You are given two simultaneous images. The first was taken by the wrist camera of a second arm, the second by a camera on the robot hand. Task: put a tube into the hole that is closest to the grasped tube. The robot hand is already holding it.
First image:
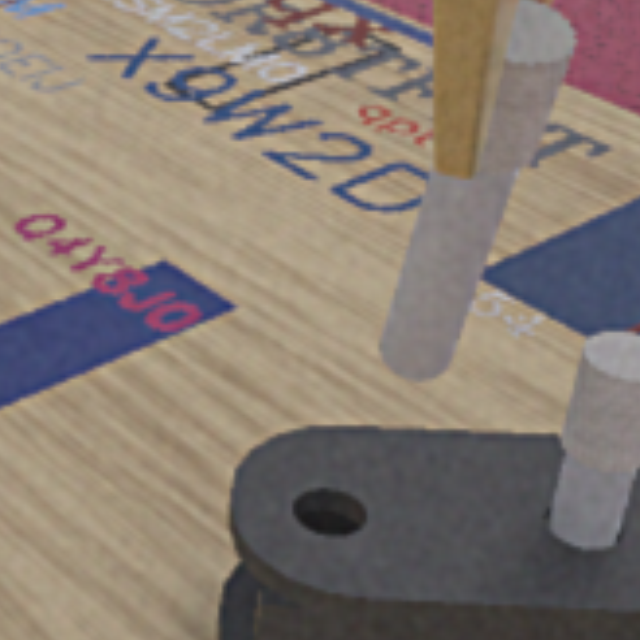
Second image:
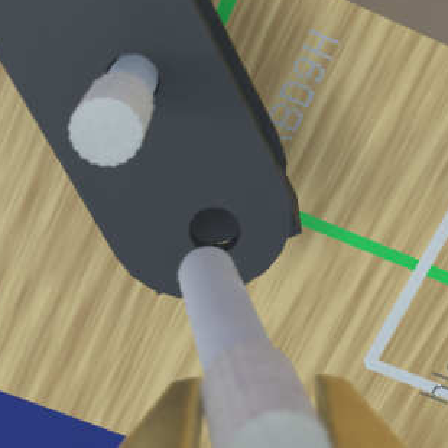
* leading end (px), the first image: [413, 356]
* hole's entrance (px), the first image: [329, 512]
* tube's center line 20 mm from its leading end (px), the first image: [451, 239]
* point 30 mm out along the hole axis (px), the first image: [357, 327]
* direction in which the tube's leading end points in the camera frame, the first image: [-0.05, 0.66, 0.75]
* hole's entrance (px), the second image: [214, 230]
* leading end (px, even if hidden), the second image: [205, 271]
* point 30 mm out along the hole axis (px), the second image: [206, 320]
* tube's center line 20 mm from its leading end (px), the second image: [226, 328]
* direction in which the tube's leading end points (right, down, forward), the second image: [-0.21, -0.12, 0.97]
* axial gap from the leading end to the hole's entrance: 28 mm
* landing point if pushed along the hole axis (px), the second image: [213, 195]
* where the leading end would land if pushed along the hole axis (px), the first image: [383, 530]
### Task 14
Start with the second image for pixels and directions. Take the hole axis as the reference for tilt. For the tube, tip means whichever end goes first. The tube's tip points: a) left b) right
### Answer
a
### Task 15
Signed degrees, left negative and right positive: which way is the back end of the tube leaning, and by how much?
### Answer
+10°
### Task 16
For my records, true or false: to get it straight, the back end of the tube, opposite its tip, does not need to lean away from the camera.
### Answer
False
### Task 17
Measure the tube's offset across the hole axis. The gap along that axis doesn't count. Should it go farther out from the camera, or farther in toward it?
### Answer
Farther out from the camera, 7 mm.
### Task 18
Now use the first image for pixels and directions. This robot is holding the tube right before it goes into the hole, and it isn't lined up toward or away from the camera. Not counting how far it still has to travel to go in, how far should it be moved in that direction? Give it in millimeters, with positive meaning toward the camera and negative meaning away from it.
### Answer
-2 mm
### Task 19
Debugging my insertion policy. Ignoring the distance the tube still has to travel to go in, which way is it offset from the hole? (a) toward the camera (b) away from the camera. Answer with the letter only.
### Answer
a
